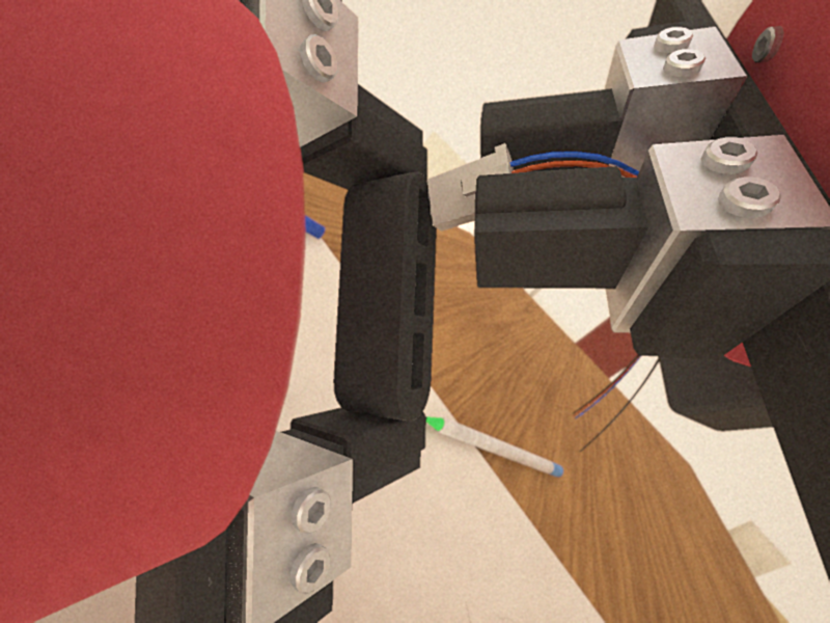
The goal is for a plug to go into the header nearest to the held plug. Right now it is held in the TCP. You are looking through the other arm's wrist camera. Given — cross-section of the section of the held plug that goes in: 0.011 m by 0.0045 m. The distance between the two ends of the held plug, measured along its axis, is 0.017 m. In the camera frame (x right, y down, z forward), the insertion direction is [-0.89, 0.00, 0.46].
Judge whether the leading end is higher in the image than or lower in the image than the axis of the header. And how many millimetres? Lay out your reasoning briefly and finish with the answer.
Leading end at (433, 205), header at (423, 218)
Gap along the axis ≈ 1.1 mm
Pushed straight in, it lands at (429, 206)
Its miss has a component of 10.9 px up in the image
Scale that way ≈ 4.74 px/mm
Offset = 10.9 / 4.74 = 2.3 mm
Answer: Higher, 2.3 mm

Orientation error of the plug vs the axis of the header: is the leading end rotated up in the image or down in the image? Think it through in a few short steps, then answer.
Leading end at (433, 205)
10 mm back along its center line: (476, 190)
If it were straight, that would be at (477, 199)
The difference has a component of 8.2 px up in the image
At about 5.03 px/mm, that's 8.2 / 5.03 = 1.6 mm
Its rear end leans asin(1.6 / 10) = 9° that way, so its leading end points down in the image
Answer: Down

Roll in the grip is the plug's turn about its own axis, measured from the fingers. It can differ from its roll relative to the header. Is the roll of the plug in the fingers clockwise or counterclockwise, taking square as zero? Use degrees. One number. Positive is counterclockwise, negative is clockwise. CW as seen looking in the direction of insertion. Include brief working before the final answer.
Across its leading end, its midline runs from (430, 182) to (436, 229)
Square in the fingers, that would run from (435, 188) to (431, 223)
So it's rolled about 26° counterclockwise
Answer: 26

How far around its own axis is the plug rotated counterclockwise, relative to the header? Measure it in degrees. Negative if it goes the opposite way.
1

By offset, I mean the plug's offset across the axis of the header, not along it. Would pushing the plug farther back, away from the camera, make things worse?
Yes

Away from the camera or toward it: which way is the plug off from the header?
away

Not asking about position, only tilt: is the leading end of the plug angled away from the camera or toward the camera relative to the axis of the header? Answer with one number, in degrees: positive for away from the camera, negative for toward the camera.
-3

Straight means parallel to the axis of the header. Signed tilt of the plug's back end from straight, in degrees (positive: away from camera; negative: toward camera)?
+3°

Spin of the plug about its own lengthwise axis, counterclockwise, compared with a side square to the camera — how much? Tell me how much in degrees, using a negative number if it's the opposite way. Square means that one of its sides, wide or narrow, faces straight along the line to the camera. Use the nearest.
-26

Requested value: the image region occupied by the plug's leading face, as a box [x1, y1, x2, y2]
[426, 178, 440, 232]

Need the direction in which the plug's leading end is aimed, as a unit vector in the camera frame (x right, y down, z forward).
[-0.88, 0.17, 0.45]
